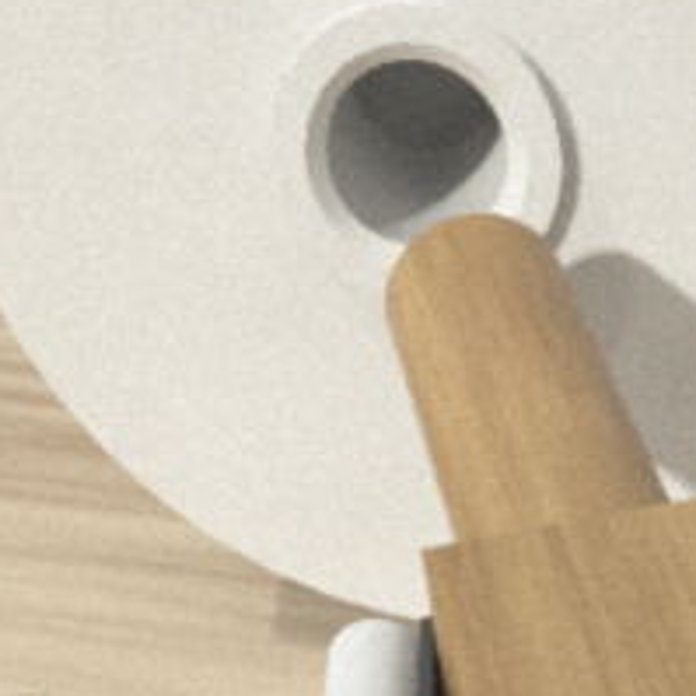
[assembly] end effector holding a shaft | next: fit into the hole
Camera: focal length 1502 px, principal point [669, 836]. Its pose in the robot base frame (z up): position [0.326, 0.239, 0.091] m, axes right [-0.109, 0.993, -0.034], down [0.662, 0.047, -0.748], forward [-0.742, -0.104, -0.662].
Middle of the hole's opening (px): [417, 163]
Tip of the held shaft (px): [476, 301]
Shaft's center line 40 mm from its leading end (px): [598, 619]
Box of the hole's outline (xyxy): [324, 64, 508, 254]
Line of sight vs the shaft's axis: 32°
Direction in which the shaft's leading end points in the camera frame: [-0.28, -0.74, 0.61]
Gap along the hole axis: 11.0 mm
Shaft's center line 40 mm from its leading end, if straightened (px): [478, 552]
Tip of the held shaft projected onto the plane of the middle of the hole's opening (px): [476, 252]
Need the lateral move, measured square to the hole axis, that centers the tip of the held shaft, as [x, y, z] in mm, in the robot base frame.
[0.8, -3.9, 7.7]
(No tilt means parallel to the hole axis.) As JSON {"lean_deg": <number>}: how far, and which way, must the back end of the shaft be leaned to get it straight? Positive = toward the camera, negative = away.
{"lean_deg": 7}
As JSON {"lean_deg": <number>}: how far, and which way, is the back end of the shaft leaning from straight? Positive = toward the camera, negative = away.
{"lean_deg": -7}
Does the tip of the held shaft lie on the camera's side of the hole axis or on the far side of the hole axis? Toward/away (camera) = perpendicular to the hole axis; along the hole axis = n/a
Far side
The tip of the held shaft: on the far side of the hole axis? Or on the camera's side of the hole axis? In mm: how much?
Far side, 6.9 mm
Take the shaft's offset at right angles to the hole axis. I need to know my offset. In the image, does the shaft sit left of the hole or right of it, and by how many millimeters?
Right of it, 5.2 mm
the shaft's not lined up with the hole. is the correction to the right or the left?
to the left
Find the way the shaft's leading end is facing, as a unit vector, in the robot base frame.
[-0.91, -0.38, 0.16]
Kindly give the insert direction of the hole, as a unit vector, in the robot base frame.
[-0.98, -0.21, 0.00]
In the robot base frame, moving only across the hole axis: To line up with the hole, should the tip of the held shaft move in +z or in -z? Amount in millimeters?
+z, 7.7 mm
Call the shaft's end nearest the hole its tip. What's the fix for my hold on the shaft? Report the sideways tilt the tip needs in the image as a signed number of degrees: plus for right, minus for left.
12°
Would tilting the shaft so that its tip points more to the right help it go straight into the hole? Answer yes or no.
yes
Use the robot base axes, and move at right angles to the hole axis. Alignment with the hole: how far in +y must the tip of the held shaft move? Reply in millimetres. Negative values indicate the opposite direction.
-3.9
